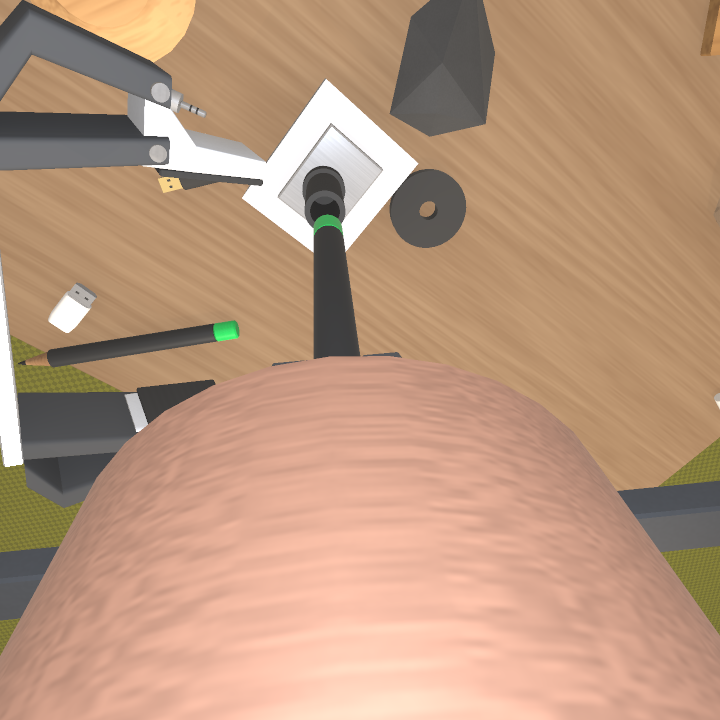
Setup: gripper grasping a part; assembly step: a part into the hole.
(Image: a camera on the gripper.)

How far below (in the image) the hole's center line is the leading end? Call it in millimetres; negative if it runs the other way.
6
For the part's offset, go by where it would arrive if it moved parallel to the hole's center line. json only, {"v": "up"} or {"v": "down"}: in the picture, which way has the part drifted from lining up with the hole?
{"v": "down"}
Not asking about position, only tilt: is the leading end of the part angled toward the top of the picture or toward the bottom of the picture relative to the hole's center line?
Up
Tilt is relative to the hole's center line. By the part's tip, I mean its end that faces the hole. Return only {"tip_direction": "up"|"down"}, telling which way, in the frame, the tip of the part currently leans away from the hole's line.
{"tip_direction": "up"}
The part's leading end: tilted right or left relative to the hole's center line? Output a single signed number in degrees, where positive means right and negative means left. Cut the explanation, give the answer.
0
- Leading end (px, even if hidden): (327, 228)
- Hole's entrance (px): (325, 211)
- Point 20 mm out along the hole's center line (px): (325, 223)
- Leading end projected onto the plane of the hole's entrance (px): (327, 224)
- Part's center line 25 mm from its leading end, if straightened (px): (328, 245)
